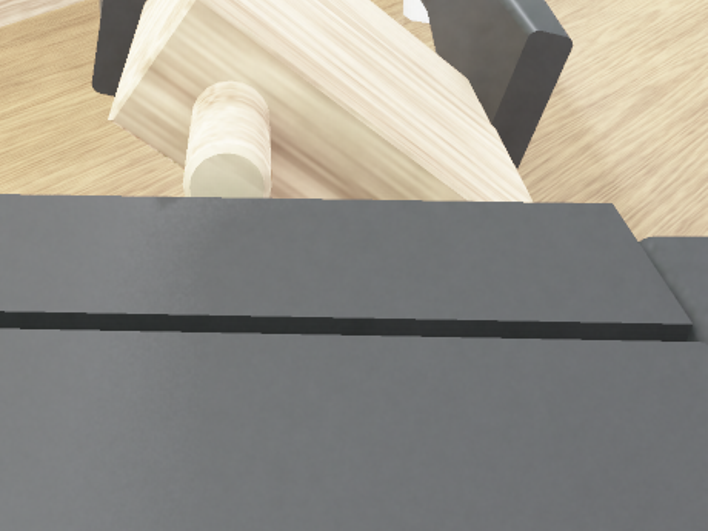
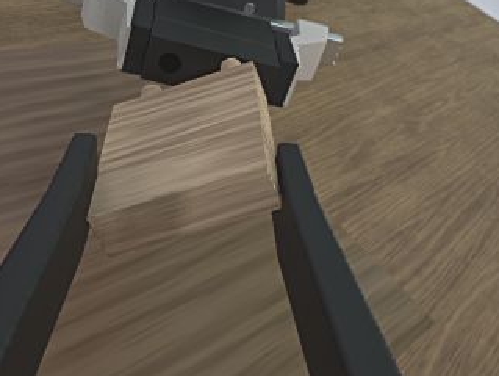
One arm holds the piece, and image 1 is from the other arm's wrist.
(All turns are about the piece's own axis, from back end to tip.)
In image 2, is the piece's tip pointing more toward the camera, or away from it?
away
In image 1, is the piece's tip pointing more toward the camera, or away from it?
toward
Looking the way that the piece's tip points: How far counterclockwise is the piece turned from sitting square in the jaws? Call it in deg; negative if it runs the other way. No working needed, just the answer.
24
